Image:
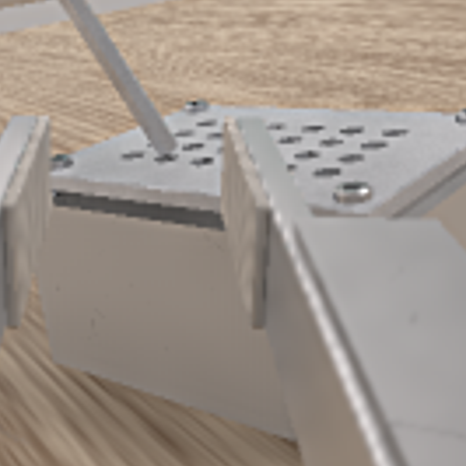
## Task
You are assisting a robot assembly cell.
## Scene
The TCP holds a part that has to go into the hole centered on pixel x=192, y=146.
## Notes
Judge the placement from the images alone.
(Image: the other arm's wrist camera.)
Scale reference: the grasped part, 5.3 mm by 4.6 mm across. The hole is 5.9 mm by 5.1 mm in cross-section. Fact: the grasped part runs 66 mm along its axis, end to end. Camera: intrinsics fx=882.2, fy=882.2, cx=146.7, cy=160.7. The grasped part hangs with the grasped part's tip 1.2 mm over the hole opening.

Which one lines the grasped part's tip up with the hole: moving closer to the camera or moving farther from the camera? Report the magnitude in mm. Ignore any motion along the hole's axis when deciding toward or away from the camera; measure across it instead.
Hard to tell from this view: probably between 1.0 mm closer and 12.0 mm farther. I'd look again from closer, or from another side.
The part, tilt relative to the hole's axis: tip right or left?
Right
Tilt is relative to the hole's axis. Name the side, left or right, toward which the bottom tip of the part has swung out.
right
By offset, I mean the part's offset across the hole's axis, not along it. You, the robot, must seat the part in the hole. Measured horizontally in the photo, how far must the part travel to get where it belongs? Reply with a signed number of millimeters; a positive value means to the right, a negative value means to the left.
+4.9 mm
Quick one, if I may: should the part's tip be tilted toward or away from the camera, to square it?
Away
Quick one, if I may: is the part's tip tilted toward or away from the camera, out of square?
Toward
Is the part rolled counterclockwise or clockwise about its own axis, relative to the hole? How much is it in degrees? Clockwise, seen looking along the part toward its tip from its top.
Unclear from this view: somewhere between 25° clockwise and 41° counterclockwise. I'd look again from closer, or from another side.
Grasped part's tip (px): [170, 152]
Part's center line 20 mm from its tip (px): [120, 74]
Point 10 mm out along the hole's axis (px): [186, 103]
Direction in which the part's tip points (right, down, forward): [0.54, 0.84, 0.04]
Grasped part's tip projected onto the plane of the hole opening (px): [171, 157]
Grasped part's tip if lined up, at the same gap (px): [191, 141]
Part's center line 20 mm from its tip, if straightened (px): [157, 61]
